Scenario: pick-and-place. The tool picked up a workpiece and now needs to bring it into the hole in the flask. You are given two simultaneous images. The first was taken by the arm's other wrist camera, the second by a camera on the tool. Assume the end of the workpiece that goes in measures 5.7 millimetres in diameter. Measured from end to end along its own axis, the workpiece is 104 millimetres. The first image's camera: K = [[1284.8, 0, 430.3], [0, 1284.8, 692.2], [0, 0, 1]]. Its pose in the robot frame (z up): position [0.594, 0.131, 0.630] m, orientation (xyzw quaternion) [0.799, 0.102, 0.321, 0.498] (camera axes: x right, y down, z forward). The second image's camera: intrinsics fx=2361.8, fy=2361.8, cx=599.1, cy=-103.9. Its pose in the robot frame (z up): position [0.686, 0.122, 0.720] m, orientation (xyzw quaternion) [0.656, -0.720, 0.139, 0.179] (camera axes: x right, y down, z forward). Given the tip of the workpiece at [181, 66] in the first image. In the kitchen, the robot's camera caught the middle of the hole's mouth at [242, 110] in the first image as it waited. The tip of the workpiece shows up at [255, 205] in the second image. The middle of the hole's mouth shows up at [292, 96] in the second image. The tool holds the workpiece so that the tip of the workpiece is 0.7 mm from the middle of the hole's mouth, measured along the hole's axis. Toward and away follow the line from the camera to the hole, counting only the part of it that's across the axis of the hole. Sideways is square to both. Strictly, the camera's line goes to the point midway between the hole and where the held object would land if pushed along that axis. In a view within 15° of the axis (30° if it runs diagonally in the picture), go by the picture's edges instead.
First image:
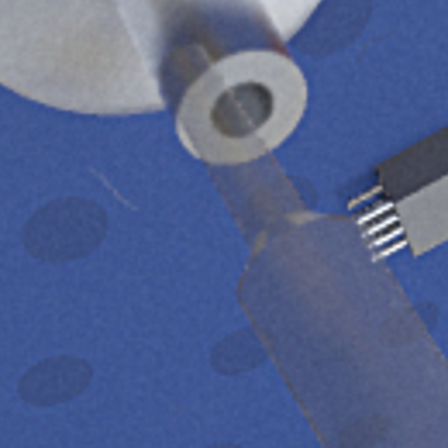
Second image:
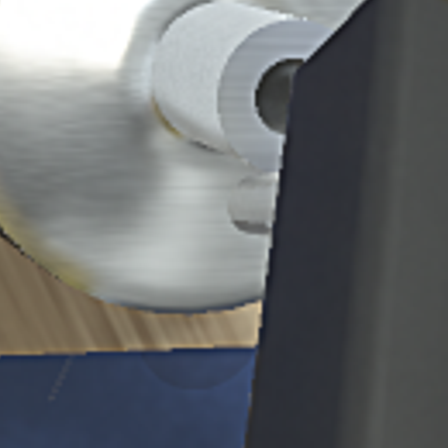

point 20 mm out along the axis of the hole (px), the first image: [330, 283]
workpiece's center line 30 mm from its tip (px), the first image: [359, 362]
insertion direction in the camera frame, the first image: [-0.41, -0.86, 0.30]
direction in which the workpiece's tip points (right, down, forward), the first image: [-0.50, -0.85, 0.16]
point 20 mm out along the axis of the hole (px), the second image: [384, 128]
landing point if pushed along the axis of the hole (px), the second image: [252, 203]
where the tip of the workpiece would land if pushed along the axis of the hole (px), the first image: [178, 60]
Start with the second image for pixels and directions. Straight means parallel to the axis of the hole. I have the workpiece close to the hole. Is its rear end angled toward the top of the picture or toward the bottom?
Top
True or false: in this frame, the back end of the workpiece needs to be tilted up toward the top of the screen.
False
